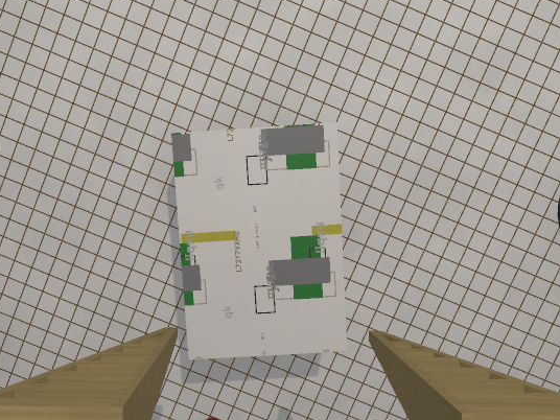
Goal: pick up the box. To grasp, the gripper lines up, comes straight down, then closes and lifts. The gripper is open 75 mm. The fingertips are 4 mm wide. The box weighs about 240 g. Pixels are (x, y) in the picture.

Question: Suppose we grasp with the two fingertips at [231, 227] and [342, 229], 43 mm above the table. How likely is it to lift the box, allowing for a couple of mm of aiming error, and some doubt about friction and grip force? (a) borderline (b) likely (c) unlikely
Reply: c
